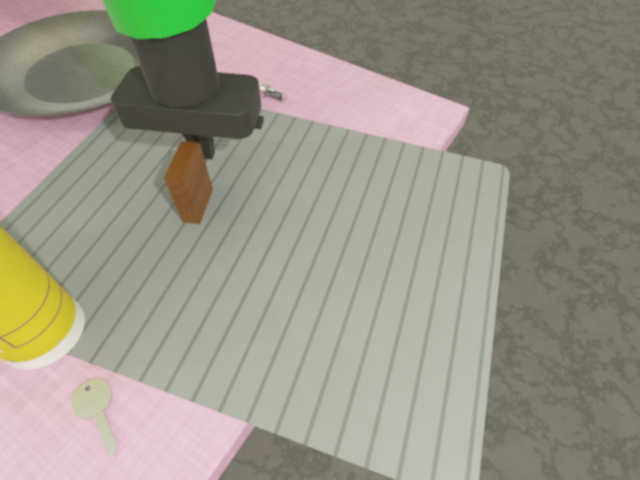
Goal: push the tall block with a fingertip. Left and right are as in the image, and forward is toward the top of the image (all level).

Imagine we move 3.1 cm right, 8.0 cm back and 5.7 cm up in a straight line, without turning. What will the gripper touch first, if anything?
The tall block
